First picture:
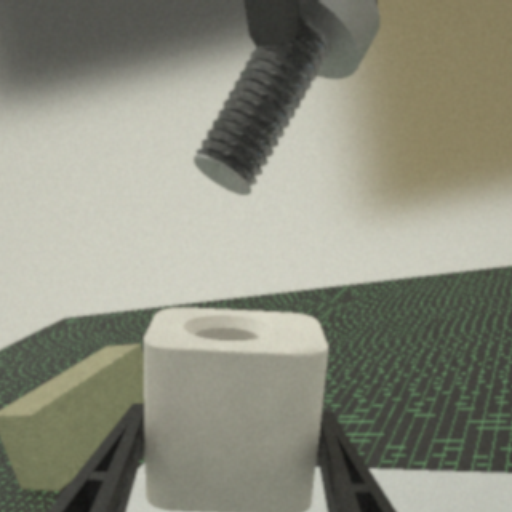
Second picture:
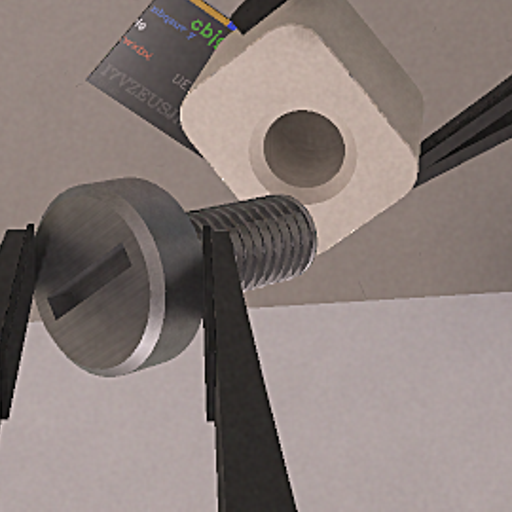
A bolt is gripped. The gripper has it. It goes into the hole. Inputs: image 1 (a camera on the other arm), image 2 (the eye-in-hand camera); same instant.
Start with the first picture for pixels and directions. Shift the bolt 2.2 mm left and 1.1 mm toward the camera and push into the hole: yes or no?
No. That move goes the wrong way. Tilt the bolt's back end 27.4 degrees left and 19.9 degrees toward the camera, pivoting on its tip. Move the bolt 2.2 mm right and 1.1 mm toward the camera. Then slide it straight in.
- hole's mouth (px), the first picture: [227, 327]
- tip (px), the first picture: [220, 177]
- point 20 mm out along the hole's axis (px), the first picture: [232, 219]
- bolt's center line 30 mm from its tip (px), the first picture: [305, 27]
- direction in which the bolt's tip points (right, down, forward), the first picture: [-0.49, 0.87, 0.02]
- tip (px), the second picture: [285, 235]
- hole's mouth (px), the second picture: [302, 153]
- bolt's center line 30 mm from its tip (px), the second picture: [129, 272]
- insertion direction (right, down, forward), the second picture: [0.19, -0.25, 0.95]
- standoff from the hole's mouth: 26.9 mm
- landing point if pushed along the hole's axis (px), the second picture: [306, 168]
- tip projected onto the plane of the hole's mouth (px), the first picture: [215, 325]
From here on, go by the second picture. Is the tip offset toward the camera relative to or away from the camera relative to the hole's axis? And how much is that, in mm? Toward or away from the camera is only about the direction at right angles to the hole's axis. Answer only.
away, 2.2 mm
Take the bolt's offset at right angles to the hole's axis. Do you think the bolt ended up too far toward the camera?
No
